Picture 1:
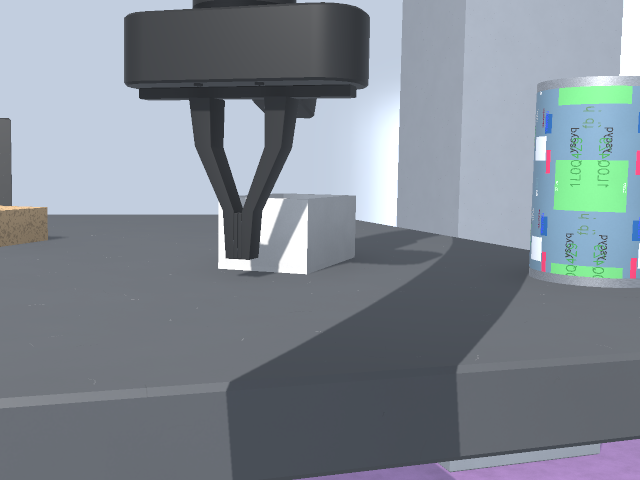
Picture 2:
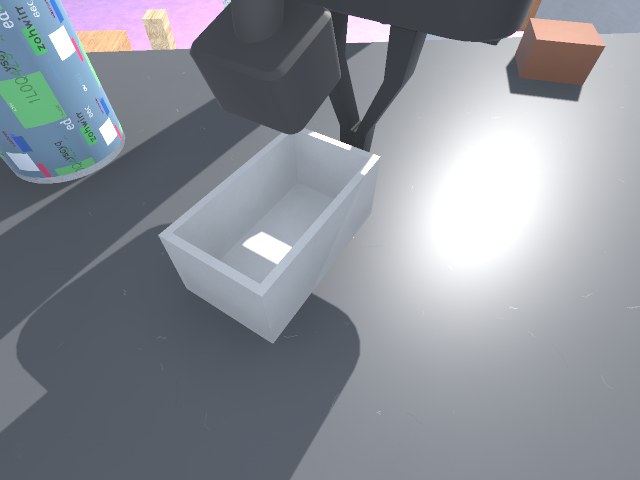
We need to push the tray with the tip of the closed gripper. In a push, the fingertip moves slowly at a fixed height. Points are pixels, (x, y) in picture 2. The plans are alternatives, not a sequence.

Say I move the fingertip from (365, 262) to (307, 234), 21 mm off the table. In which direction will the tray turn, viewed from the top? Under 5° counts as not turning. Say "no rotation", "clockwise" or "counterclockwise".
no rotation

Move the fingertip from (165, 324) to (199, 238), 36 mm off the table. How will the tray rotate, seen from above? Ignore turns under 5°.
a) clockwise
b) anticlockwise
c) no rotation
a

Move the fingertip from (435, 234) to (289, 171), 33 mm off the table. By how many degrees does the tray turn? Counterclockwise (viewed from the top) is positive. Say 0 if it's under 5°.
38

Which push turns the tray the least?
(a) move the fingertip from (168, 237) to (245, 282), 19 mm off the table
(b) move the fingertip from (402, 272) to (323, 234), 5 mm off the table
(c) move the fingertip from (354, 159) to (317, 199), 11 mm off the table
(c)

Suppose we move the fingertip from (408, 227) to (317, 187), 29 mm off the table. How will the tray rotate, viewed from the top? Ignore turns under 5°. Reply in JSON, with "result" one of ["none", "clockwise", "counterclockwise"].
{"result": "counterclockwise"}

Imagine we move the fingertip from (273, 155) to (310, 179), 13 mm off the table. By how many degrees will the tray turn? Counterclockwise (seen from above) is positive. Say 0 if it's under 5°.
-20

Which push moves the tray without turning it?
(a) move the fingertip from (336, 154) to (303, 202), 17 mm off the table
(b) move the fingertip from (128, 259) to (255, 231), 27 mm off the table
(a)

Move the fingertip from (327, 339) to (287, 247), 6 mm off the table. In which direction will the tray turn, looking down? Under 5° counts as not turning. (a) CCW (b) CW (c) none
b

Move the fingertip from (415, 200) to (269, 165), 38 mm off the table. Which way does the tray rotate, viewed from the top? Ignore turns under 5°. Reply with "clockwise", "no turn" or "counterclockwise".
counterclockwise

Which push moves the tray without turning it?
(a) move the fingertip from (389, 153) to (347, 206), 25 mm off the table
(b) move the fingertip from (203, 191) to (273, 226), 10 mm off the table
(b)
